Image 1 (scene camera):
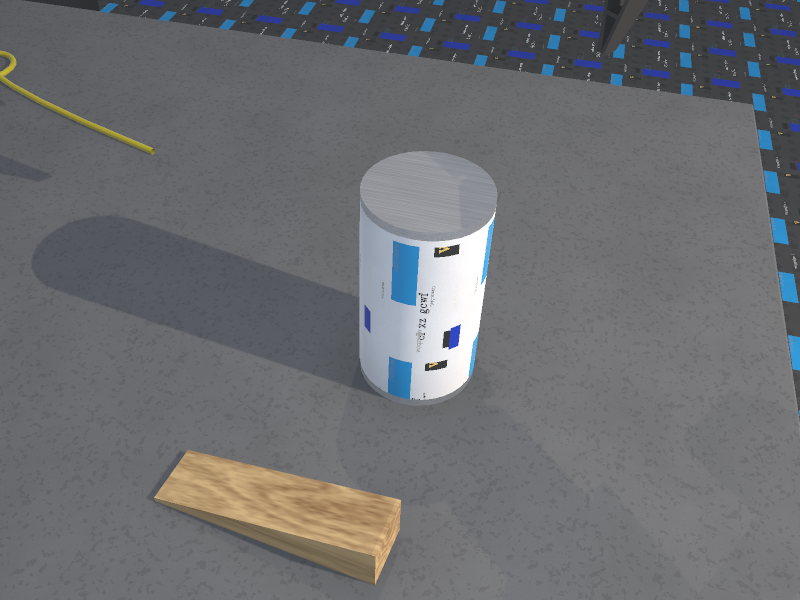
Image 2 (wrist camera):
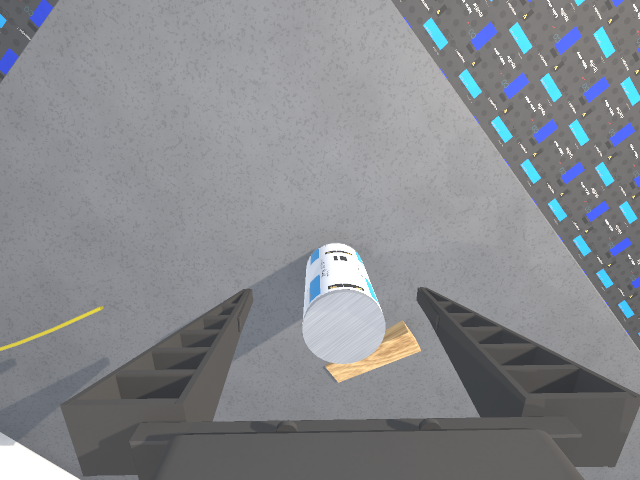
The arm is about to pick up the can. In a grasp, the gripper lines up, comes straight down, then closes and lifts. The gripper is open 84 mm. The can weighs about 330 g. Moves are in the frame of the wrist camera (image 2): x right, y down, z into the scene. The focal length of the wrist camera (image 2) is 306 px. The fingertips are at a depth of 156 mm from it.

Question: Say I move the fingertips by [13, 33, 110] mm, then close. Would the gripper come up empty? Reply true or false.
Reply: false

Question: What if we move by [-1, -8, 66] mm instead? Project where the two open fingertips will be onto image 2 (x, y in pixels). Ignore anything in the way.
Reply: [270, 267] and [386, 266]

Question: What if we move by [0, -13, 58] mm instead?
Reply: [271, 261] and [390, 260]
